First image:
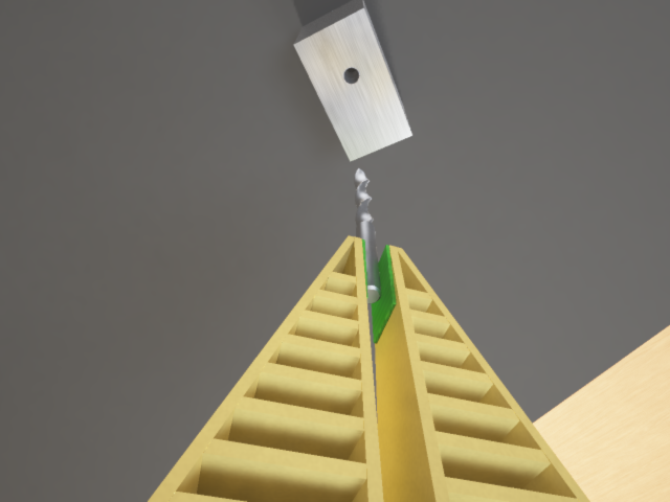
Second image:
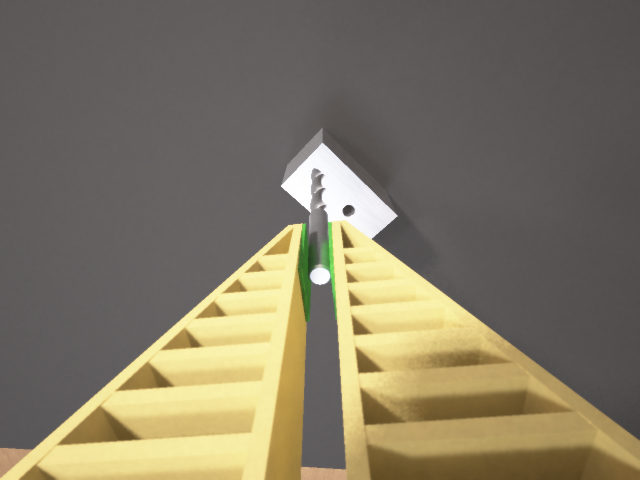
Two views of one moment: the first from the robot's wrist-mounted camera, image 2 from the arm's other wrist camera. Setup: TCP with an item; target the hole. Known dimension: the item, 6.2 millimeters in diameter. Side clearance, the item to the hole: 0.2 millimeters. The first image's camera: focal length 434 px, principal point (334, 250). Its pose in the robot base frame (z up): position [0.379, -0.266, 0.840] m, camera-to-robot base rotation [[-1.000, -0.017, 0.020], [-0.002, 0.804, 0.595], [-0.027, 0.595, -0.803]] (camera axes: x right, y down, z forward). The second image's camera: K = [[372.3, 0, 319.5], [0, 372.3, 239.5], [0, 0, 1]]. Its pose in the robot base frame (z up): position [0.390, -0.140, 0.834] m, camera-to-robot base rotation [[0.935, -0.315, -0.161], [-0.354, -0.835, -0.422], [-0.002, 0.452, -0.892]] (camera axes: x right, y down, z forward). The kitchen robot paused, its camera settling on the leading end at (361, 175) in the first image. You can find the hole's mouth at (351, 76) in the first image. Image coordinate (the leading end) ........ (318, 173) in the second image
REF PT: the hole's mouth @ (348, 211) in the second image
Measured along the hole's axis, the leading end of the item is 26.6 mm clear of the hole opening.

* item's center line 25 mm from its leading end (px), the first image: (363, 203)
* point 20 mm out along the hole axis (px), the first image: (351, 90)
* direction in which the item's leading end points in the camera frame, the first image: [0.02, -0.56, 0.83]
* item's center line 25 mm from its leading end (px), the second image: (318, 195)
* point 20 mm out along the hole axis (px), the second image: (351, 226)
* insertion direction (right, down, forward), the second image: [0.00, -0.45, 0.89]
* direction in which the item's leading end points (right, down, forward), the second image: [-0.01, -0.49, 0.87]
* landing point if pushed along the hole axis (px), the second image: (318, 157)
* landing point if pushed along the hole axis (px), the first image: (360, 149)
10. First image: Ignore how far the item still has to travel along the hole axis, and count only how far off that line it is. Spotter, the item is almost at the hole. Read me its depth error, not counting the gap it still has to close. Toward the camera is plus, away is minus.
-32.8 mm
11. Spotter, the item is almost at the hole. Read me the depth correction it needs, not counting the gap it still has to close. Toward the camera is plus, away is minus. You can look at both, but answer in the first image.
+32.8 mm
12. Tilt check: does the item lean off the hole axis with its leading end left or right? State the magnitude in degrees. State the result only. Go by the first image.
0 deg
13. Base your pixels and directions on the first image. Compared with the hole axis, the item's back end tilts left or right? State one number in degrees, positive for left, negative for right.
0
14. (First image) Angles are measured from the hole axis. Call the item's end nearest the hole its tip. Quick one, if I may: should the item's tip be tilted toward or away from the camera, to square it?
Toward
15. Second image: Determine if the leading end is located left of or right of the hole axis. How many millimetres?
12.7 mm left
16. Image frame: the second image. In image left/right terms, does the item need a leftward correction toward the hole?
No
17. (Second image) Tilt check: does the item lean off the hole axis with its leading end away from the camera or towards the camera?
towards
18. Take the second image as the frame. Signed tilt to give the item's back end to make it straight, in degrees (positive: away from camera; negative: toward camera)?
-3°
